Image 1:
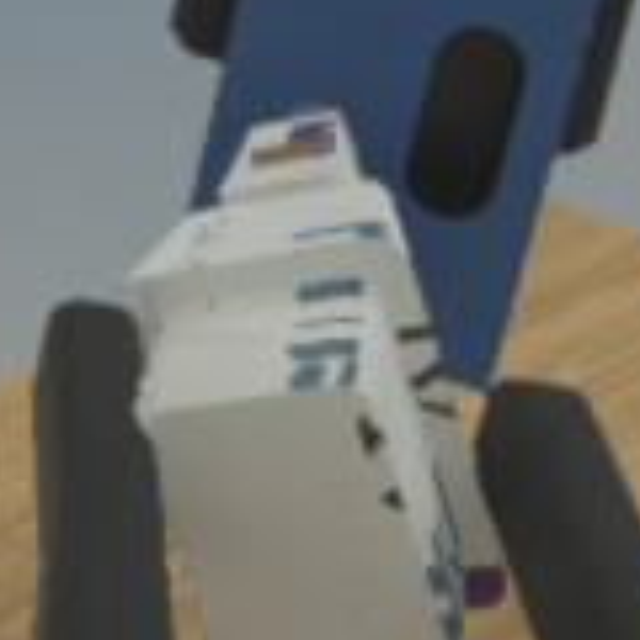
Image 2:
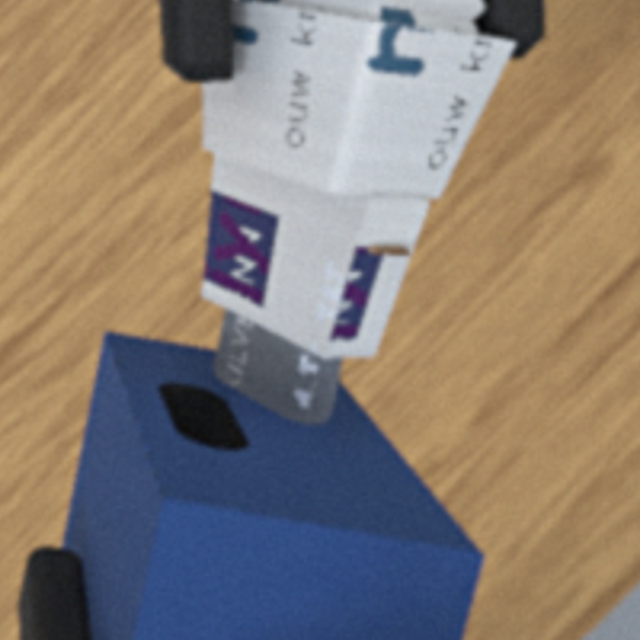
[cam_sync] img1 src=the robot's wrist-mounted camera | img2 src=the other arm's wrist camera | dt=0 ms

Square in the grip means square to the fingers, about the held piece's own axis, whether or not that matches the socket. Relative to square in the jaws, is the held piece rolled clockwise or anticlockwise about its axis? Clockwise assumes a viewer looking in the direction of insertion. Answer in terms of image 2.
Anticlockwise
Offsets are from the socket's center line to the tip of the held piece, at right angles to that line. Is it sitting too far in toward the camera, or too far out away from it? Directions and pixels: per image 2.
Too far out away from it
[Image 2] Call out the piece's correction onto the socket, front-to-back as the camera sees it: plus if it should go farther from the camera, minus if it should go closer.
-10.1 mm
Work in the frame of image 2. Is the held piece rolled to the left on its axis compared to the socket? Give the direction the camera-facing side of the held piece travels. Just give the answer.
No
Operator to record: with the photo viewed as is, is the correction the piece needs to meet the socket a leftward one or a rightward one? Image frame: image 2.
Leftward
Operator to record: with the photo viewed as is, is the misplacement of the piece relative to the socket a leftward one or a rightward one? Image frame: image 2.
Rightward
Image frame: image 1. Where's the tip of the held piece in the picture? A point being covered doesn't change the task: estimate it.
(333, 186)
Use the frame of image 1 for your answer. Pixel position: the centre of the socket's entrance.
(464, 123)
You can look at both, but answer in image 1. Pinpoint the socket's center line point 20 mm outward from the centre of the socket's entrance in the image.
(467, 229)
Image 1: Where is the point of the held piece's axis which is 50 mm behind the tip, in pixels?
(296, 537)
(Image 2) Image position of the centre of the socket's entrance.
(201, 414)
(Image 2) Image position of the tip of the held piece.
(268, 396)
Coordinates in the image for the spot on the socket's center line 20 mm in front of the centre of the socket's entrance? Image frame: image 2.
(245, 216)
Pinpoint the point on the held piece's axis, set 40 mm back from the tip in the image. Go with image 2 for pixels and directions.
(351, 9)
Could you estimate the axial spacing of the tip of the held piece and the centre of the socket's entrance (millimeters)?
0.2 mm
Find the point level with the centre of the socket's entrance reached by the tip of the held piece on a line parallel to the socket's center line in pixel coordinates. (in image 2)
(267, 398)
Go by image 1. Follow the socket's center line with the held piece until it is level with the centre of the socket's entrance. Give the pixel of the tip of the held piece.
(333, 185)
